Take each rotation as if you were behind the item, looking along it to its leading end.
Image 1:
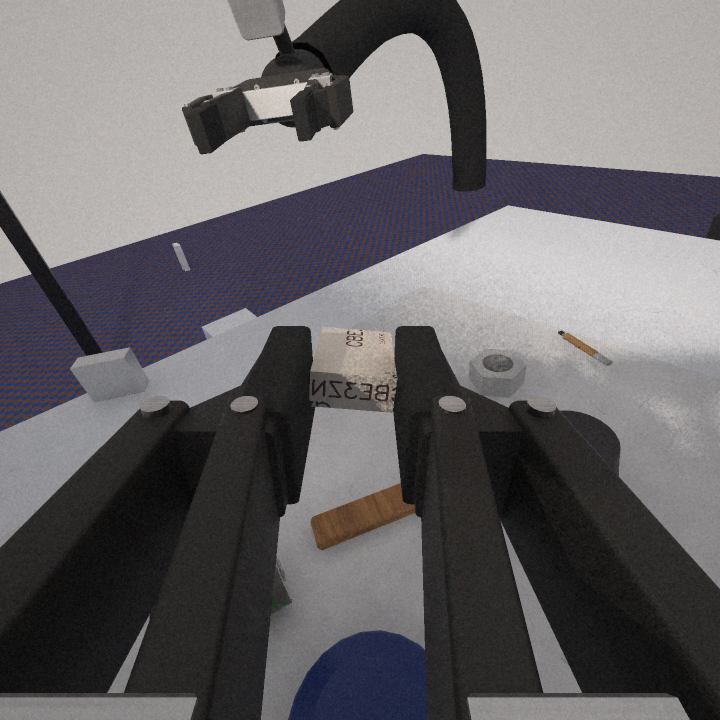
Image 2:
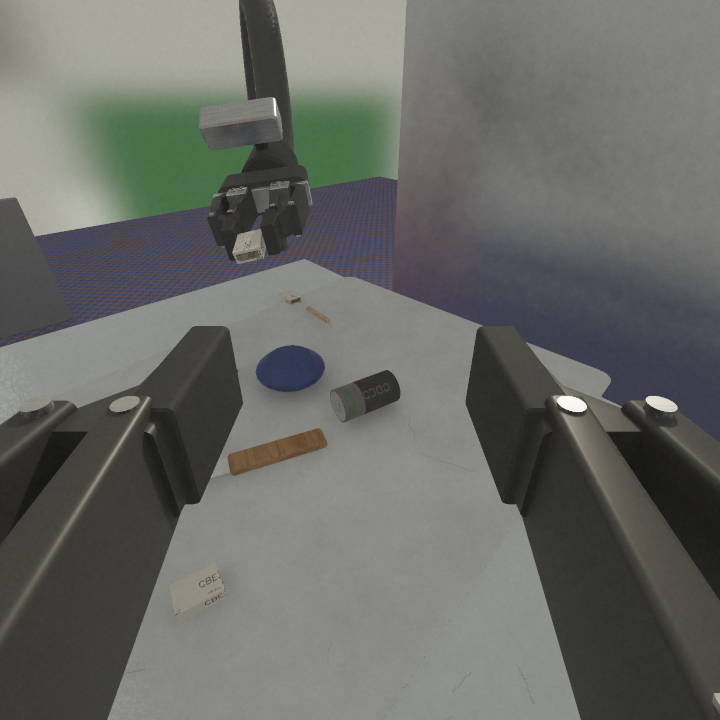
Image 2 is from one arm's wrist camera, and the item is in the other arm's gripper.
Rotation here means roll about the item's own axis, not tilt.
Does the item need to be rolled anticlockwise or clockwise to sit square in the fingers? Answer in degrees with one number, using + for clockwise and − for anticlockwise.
-5
